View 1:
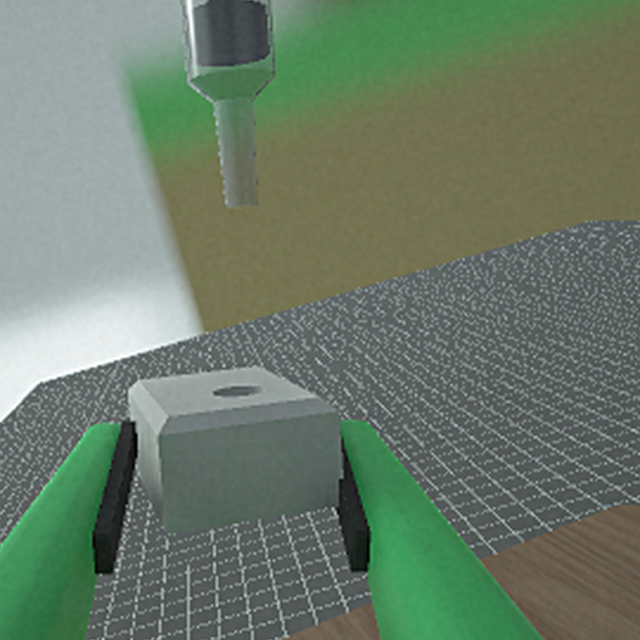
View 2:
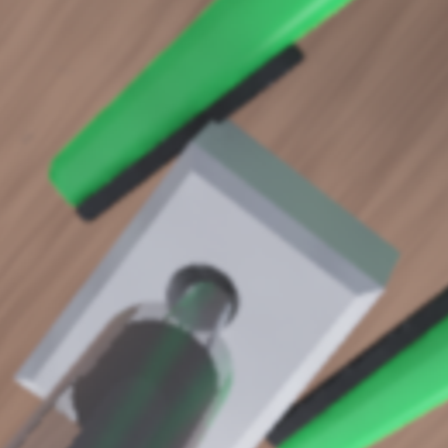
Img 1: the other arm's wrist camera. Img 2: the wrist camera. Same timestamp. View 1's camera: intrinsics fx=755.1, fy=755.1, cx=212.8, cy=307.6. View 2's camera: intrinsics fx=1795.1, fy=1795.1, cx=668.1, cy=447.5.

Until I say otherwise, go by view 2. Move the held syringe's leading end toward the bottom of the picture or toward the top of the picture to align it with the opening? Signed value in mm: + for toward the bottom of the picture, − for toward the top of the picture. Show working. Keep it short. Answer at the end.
Leading end at [207, 304], opening at [202, 298]
Gap along the axis ≈ 28.3 mm
Pushed straight in, it lands at [267, 222]
Its miss has a component of 77.0 px toward the top of the picture
Scale that way ≈ 8.57 px/mm
Offset = 77.0 / 8.57 = 9.0 mm
So: 9.0
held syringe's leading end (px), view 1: [242, 206]
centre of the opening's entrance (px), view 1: [238, 391]
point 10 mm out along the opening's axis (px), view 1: [233, 328]
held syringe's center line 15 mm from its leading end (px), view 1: [233, 96]
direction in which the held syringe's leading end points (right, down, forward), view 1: [0.08, 0.99, 0.10]
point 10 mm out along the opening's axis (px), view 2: [180, 328]
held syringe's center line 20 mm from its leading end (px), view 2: [156, 377]
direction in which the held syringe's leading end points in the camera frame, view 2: [-0.01, -0.39, 0.92]
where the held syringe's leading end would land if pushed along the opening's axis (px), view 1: [257, 405]
